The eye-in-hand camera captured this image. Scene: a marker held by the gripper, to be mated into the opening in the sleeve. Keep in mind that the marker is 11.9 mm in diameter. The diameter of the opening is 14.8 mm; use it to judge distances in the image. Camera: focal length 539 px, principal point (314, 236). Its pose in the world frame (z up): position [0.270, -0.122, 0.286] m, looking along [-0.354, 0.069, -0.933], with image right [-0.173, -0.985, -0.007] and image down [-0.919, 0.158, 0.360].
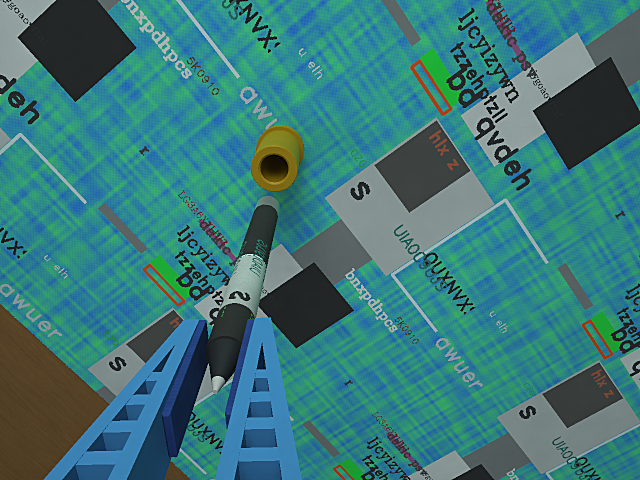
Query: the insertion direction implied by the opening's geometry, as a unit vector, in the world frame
[0.00, 0.00, -1.00]
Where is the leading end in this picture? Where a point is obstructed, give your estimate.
(268, 206)
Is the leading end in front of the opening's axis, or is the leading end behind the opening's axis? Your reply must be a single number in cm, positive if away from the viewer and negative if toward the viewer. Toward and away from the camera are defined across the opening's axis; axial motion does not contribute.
1.61
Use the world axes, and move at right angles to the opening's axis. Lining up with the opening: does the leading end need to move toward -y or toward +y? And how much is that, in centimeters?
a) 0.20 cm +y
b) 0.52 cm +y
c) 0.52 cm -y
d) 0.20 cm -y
c
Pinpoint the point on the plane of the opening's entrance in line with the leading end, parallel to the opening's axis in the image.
(270, 198)
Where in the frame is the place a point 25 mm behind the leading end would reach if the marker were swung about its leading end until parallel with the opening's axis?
(263, 223)
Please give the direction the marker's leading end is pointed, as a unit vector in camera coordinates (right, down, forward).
[0.01, -0.36, 0.93]
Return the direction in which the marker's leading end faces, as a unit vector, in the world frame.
[0.00, 0.00, -1.00]
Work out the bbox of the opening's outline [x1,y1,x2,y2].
[260, 155, 288, 182]
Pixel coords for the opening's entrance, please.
(274, 169)
